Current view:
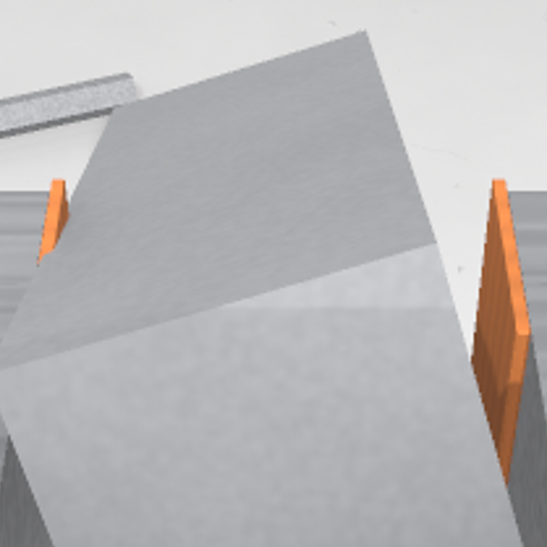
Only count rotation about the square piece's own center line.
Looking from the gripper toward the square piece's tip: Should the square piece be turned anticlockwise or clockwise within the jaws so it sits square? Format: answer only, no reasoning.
Clockwise

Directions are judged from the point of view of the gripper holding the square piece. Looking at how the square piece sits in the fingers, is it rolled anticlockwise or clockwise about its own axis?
Anticlockwise
